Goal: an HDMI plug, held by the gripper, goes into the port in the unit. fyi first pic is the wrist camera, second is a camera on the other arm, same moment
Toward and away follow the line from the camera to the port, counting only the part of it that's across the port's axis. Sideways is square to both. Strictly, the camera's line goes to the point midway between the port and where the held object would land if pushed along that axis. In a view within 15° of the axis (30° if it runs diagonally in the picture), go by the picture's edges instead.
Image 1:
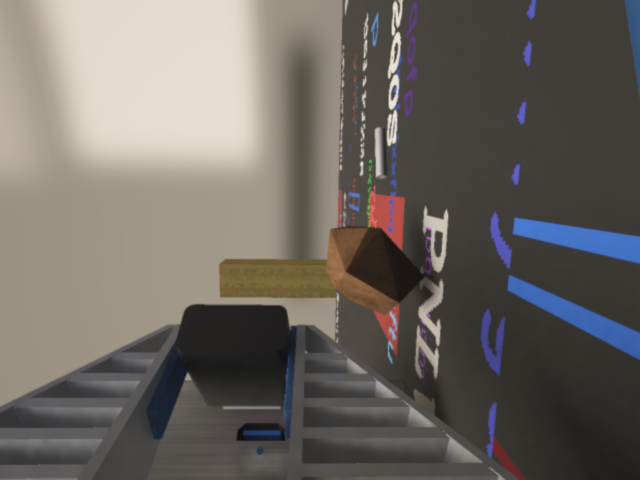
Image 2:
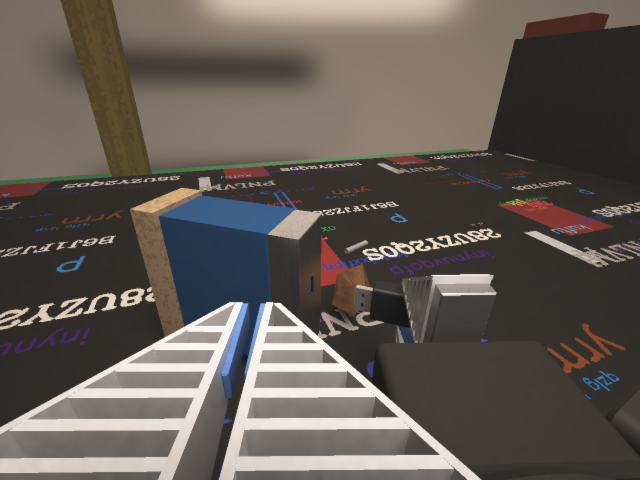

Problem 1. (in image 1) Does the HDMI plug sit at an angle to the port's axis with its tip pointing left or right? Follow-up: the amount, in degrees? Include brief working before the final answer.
Tip at [253, 400]
30 mm back along its center line: [237, 342]
If it were straight, that would be at [237, 342]
The difference has a component of 0.3 px right
At about 5.35 px/mm, that's 0.3 / 5.35 = 0.1 mm
Its tail end leans asin(0.1 / 30) = 0° that way
So: 0°

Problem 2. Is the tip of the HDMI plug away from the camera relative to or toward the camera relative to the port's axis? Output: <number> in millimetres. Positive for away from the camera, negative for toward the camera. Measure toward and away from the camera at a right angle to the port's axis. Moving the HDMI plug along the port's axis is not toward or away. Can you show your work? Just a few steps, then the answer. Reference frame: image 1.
Image 1: tip at [253, 400], port at [261, 431]
Image 2: tip at [355, 295], port at [311, 287]
Let g be the gap along the axis, d the offset away from image 1's camera, and s the offset to the right in image 1
s ≈ 0.0 mm
In image 1 it looks 7.6 mm out along the axis: 0.3 g + 0.95 d = 7.6
In image 2 it looks 23.8 mm out along the axis: 0.96 g + 0.15 d + 0.23 s = 23.8
Solving: g = 24.8 mm, d = 0.2 mm
So: 0.2

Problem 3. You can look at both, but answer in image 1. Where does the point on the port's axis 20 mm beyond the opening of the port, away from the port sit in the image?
[255, 407]

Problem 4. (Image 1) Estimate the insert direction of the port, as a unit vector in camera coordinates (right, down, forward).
[-0.03, 0.67, 0.74]

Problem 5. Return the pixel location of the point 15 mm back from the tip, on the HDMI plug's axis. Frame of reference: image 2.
[383, 302]

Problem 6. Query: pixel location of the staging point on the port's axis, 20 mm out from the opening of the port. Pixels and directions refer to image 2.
[346, 294]

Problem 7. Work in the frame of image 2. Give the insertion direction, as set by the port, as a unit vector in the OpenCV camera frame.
[-0.95, -0.15, 0.28]

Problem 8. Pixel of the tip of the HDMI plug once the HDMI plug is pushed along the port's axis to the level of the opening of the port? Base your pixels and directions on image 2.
[311, 286]

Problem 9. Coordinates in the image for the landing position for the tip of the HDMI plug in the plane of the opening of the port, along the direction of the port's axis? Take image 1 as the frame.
[261, 431]
